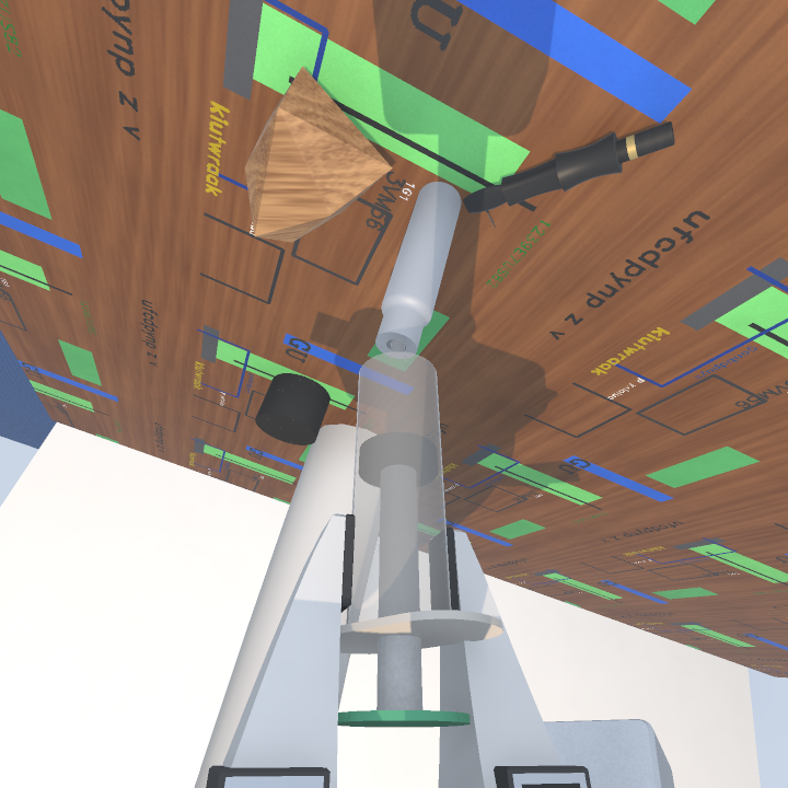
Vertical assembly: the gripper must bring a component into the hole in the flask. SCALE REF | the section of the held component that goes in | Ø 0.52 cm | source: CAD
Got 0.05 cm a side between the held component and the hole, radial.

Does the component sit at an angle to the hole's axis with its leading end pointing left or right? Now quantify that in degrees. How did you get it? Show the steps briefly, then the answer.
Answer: Leading end at (397, 343)
50 mm back along its center line: (398, 497)
If it were straight, that would be at (351, 497)
The difference has a component of 44.1 px right
At about 4.0 px/mm, that's 44.1 / 4.0 = 11.0 mm
Its rear end leans asin(11.0 / 50) = 13° that way, so its leading end points left
So: left, 13°
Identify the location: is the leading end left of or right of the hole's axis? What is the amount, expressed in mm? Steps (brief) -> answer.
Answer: Leading end at (397, 343), hole at (396, 346)
Gap along the axis ≈ 0.7 mm
Pushed straight in, it lands at (398, 342)
Its miss has a component of 0.9 px right
Scale that way ≈ 3.27 px/mm
Offset = 0.9 / 3.27 = 0.3 mm
So: right, 0.3 mm
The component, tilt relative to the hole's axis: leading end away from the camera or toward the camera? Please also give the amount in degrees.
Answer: away, 6°
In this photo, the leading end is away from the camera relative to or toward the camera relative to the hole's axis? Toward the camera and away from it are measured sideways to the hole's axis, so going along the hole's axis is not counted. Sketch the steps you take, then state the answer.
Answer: Leading end at (397, 343), hole at (396, 346)
Gap along the axis ≈ 0.7 mm
Pushed straight in, it lands at (398, 342)
Its miss has a component of 4.4 px toward the camera
Scale that way ≈ 1.92 px/mm
Offset = 4.4 / 1.92 = 2.3 mm
So: toward
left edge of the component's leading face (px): (391, 342)
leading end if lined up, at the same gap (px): (395, 347)
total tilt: 14°
